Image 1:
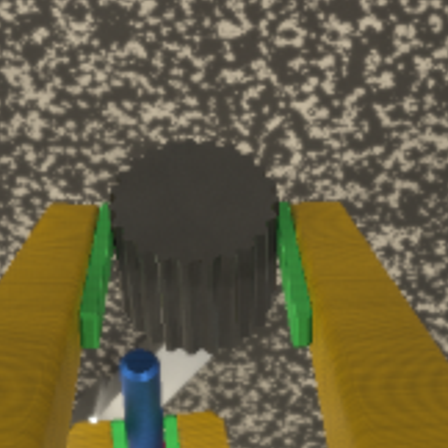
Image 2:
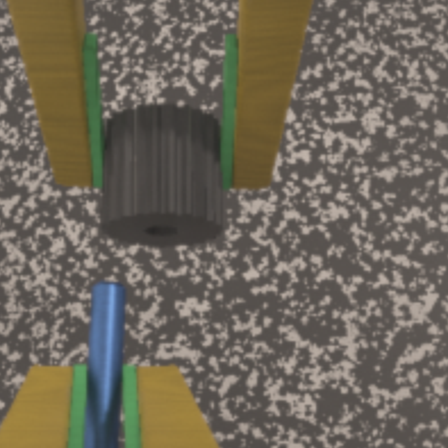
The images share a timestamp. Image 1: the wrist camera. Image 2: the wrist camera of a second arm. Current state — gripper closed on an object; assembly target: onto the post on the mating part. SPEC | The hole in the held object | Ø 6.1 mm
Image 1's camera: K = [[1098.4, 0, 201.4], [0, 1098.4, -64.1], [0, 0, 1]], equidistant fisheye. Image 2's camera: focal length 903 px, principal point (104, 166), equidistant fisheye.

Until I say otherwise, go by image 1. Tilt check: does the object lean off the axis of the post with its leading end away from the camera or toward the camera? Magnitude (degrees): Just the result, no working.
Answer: Away, 1°

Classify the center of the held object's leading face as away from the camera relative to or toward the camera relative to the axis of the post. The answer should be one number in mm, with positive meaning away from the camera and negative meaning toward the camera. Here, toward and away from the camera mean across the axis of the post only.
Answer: 3.9

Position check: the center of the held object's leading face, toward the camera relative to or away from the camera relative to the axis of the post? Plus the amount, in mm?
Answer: Away, 3.9 mm

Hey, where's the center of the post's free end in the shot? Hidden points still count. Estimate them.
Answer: (139, 361)

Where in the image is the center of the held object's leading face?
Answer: (198, 292)

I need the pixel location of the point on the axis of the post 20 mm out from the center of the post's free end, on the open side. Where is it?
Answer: (132, 273)

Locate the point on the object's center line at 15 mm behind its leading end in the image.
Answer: (194, 221)

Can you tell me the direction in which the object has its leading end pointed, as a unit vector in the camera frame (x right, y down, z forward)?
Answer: [0.03, 0.82, 0.57]

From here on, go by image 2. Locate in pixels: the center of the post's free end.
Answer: (109, 284)

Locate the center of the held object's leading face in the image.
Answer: (162, 231)

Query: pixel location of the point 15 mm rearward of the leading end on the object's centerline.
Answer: (162, 150)

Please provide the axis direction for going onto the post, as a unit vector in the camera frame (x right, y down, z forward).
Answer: [-0.05, 0.92, -0.38]

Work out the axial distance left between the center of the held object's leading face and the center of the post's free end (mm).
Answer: 10.8 mm

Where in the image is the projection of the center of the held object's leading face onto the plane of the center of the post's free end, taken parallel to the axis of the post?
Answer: (160, 291)

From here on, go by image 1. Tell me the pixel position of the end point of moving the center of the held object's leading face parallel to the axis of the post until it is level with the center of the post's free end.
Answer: (198, 337)

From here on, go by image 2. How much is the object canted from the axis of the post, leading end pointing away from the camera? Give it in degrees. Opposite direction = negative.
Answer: 1
